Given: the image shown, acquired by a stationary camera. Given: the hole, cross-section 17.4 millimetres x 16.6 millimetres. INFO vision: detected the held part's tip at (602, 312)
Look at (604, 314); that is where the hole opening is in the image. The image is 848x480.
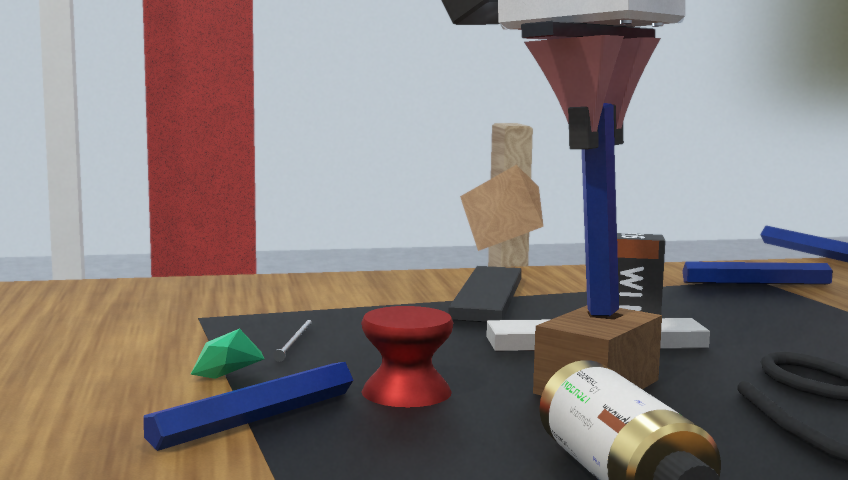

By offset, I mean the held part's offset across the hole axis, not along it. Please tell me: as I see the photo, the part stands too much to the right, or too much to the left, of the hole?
Too much to the left
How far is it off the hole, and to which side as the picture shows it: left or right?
1.0 mm to the left
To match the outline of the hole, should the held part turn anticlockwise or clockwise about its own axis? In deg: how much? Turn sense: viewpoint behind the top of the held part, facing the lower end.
Clockwise, 2.1°
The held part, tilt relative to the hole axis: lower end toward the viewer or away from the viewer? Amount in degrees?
Away, 5.9°
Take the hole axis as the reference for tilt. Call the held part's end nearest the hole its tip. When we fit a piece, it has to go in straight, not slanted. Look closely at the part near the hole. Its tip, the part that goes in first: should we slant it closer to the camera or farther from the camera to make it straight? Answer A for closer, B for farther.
A
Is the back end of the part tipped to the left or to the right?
left
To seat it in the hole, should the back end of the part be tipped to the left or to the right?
right
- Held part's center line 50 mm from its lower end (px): (599, 208)
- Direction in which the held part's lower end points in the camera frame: [0.08, 0.96, 0.26]
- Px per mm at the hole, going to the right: 2.2
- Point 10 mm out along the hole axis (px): (605, 293)
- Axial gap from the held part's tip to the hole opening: 1.0 mm
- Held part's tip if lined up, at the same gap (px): (604, 312)
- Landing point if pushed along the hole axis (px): (602, 314)
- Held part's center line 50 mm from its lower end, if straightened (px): (607, 206)
